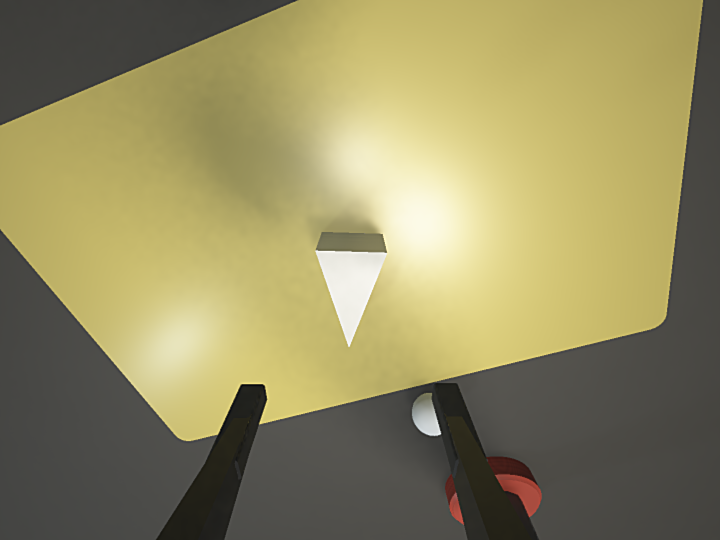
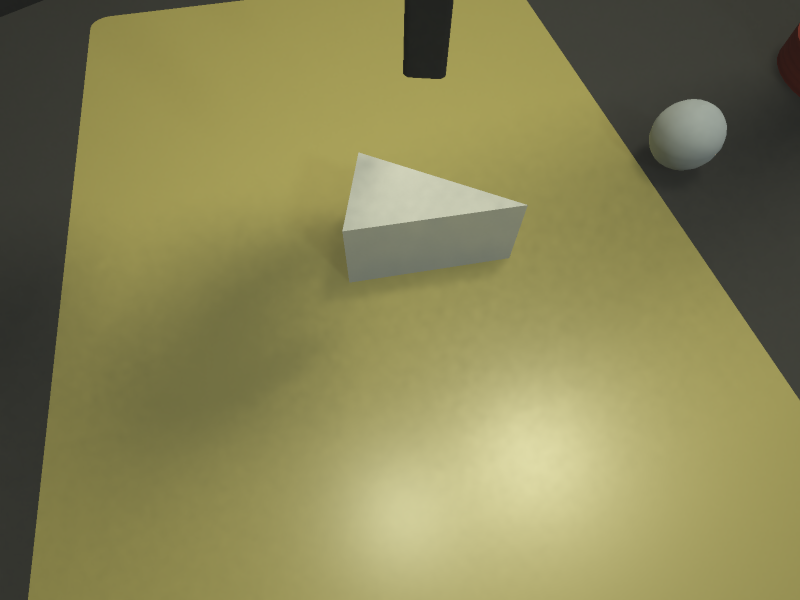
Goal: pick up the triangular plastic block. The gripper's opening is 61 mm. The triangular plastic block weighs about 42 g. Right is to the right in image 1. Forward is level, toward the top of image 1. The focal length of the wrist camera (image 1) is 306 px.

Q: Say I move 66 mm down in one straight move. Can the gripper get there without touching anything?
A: Yes
